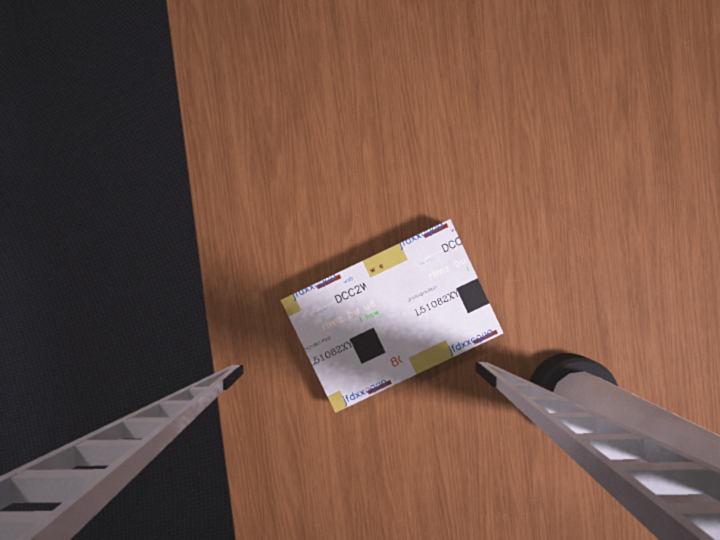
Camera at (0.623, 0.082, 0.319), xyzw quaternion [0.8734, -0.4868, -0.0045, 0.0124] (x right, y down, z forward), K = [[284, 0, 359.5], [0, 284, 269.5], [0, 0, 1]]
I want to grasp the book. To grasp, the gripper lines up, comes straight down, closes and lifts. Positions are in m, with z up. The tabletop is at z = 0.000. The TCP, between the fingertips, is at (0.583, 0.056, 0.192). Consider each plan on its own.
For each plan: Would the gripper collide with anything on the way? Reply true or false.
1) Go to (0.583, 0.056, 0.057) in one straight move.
false
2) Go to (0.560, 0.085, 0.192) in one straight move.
false
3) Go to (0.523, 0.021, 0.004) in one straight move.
true
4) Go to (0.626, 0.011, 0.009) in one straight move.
true
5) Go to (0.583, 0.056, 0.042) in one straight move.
false
